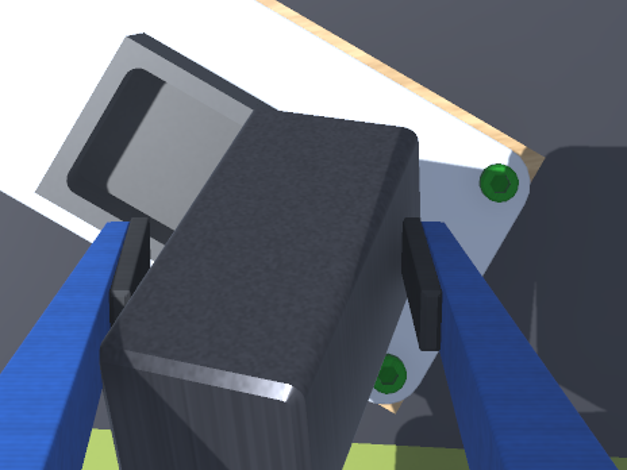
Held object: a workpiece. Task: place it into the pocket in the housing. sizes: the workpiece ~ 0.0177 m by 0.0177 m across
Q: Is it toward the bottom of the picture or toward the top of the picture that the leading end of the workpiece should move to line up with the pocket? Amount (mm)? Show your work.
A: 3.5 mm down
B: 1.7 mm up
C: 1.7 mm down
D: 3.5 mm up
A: Tip at (339, 183), pocket at (158, 159)
Gap along the axis ≈ 35.0 mm
Pushed straight in, it lands at (319, 146)
Its miss has a component of 12.7 px toward the top of the picture
Scale that way ≈ 7.52 px/mm
Offset = 12.7 / 7.52 = 1.7 mm
Answer: C
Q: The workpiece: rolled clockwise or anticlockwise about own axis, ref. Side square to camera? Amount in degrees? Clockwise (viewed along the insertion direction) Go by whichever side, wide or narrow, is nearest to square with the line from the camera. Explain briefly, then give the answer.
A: Across its tip, its midline runs from (267, 172) to (413, 194)
Square to the camera, that would run from (270, 148) to (408, 219)
So it's rolled about 24° anticlockwise
Answer: anticlockwise, 24°
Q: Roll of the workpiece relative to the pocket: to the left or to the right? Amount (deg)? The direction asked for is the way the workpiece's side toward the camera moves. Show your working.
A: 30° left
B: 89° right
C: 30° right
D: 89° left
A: Across its tip, its midline runs from (267, 172) to (413, 194)
Matched to the pocket, that would run from (273, 143) to (404, 224)
So it's rolled about 30° to the left
Answer: A
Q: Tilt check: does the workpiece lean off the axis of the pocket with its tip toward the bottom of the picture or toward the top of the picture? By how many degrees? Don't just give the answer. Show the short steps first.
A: Tip at (339, 183)
30 mm back along its center line: (233, 393)
If it were straight, that would be at (367, 236)
The difference has a component of 173.4 px toward the bottom of the picture
At about 12.16 px/mm, that's 173.4 / 12.16 = 14.3 mm
Its rear end leans asin(14.3 / 30) = 28° that way, so its tip points toward the top of the picture
Answer: up, 28°
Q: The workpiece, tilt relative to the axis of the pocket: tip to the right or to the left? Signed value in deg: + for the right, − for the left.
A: 21
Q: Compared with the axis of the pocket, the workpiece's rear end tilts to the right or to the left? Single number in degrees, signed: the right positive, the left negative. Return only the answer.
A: -21
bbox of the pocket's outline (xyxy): [60, 62, 255, 256]
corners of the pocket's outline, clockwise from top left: (132, 62), (255, 133), (184, 256), (60, 185)
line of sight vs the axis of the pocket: 8°
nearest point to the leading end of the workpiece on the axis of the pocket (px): (133, 200)
